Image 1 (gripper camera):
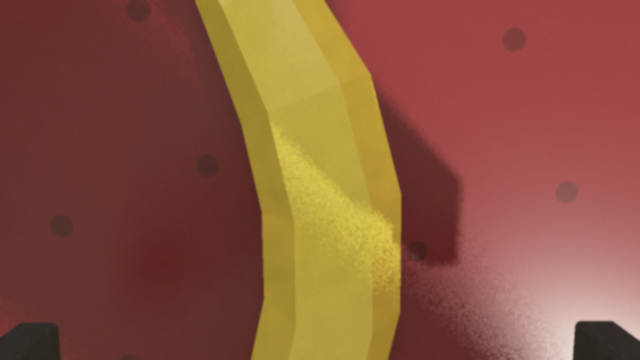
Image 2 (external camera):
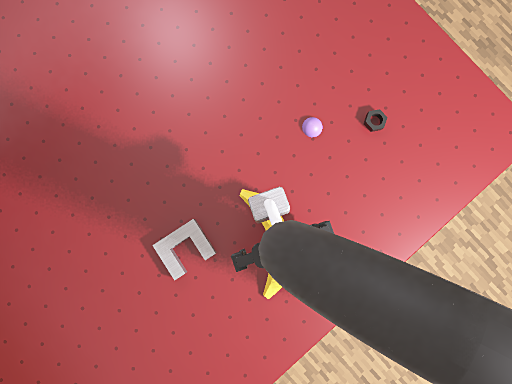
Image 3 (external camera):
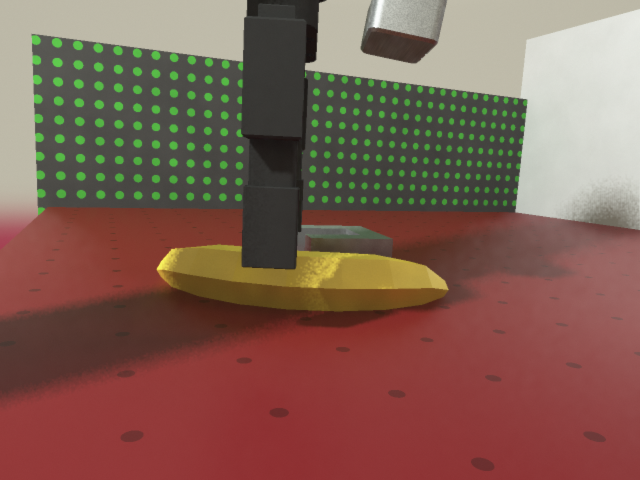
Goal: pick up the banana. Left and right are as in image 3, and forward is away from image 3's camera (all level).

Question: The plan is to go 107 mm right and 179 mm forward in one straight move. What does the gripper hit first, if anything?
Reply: Nothing
